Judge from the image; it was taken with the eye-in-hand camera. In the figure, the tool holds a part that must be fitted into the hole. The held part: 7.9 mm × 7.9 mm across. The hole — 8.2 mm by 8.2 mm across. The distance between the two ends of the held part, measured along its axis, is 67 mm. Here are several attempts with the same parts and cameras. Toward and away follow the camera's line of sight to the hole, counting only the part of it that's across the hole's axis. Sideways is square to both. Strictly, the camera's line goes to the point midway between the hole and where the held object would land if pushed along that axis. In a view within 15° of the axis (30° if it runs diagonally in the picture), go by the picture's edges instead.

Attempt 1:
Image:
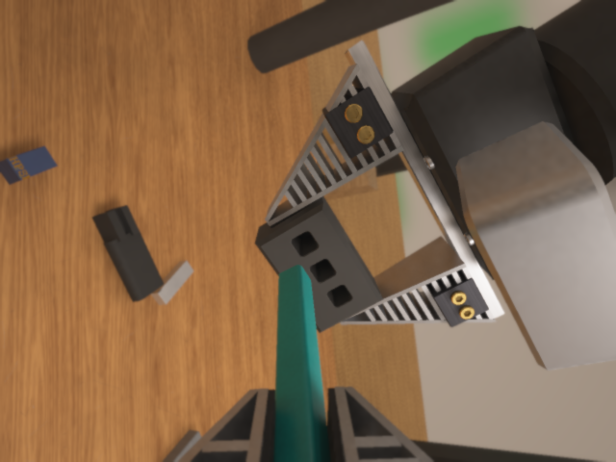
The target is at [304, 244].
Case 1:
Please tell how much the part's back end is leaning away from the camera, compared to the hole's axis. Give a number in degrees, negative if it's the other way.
5
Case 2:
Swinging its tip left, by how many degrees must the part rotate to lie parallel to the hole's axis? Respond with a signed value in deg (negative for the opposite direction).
-1
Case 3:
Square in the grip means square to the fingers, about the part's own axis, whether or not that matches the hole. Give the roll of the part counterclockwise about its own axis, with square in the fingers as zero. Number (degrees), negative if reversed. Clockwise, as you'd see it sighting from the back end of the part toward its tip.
28
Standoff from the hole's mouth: 28.8 mm

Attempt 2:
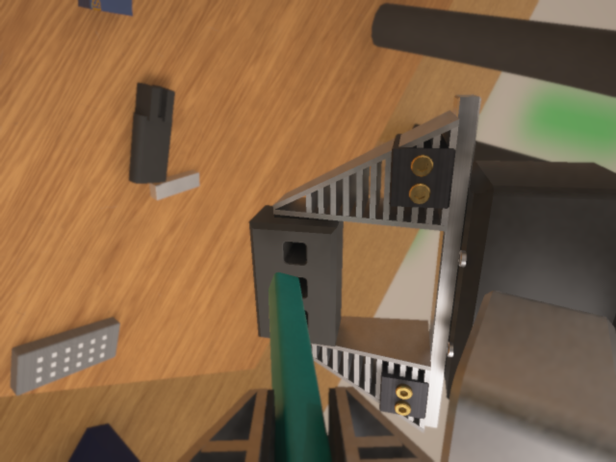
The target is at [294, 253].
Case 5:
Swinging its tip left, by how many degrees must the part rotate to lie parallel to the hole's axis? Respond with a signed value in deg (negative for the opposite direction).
-17
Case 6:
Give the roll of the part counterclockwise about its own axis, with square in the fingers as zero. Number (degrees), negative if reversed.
-20
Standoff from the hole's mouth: 15.5 mm

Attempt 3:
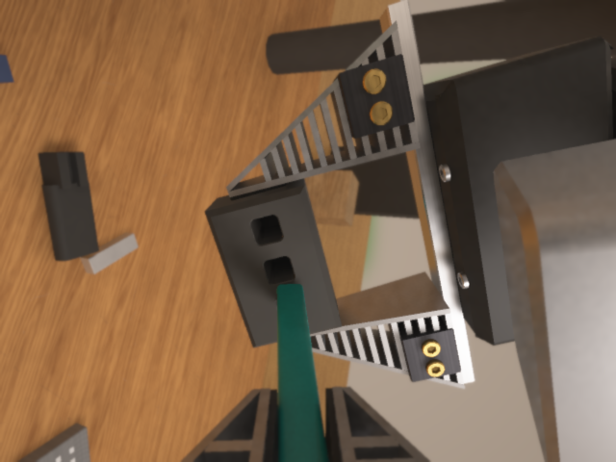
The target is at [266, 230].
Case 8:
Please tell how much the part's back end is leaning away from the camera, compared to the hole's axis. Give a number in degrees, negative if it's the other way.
1
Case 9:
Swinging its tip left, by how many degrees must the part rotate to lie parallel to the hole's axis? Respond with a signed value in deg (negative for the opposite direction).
-3
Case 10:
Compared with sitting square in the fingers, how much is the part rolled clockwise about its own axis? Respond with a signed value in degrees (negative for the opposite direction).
0
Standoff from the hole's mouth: 1.0 mm

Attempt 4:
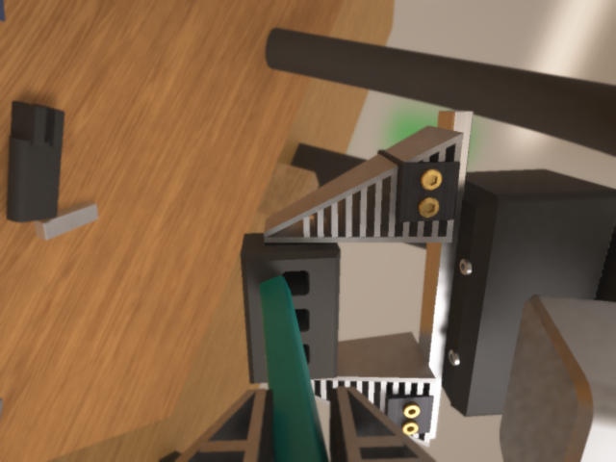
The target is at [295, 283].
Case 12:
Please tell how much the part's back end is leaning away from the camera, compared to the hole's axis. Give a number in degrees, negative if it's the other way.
2
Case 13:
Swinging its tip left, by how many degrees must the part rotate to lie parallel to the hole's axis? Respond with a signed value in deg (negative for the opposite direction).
-4
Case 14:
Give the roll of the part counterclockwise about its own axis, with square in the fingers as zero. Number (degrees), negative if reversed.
20
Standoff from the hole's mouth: 0.5 mm

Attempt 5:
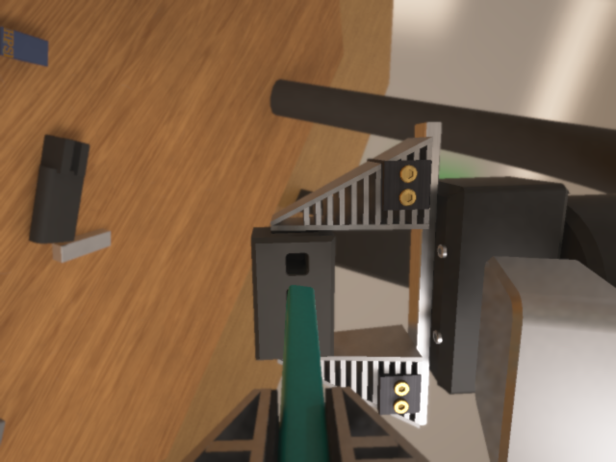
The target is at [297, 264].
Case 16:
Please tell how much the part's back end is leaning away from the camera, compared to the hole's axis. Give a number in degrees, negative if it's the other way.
5
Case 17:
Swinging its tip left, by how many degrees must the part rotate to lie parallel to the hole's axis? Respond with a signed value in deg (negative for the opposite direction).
4
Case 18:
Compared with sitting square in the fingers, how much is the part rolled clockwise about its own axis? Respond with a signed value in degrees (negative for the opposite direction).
9
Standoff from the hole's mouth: 19.8 mm
